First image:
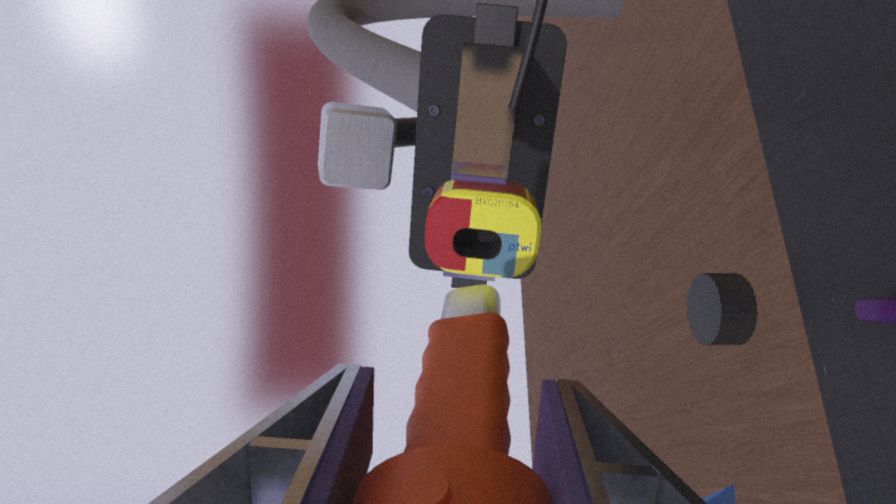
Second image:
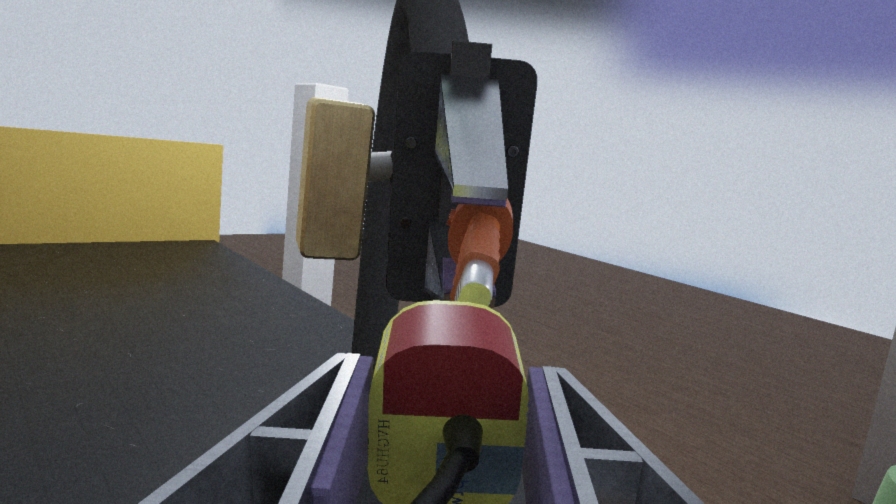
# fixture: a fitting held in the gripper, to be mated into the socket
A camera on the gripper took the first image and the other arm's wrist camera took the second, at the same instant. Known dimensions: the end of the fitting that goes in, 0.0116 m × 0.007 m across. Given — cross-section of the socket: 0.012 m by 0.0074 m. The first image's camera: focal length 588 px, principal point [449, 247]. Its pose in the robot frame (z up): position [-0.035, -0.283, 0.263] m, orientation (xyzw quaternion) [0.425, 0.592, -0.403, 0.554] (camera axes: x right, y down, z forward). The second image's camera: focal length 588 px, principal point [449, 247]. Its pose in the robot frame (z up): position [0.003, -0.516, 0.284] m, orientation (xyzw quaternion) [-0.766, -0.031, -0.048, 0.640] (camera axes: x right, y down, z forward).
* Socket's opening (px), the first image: [477, 243]
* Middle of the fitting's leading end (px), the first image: [472, 300]
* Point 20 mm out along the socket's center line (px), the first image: [474, 271]
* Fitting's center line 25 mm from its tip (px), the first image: [465, 370]
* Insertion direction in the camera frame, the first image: [0.07, -0.31, 0.95]
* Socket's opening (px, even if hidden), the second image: [460, 373]
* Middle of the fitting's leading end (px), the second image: [471, 306]
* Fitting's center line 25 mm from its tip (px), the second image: [476, 267]
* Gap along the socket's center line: 29.3 mm
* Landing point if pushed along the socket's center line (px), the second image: [478, 375]
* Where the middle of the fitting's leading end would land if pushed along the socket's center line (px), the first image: [476, 254]
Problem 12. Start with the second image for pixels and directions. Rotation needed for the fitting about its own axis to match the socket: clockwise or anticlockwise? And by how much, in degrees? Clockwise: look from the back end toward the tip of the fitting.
16 degrees clockwise
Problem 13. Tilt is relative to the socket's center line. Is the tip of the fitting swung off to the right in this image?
No.
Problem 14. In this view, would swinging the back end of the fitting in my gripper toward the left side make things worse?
No
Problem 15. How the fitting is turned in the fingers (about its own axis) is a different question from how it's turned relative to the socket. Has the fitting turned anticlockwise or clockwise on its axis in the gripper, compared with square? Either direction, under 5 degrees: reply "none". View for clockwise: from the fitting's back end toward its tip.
Anticlockwise
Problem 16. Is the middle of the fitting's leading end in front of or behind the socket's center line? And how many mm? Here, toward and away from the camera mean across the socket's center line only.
0.5 mm behind
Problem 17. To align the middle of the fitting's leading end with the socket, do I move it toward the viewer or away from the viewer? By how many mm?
0.5 mm toward
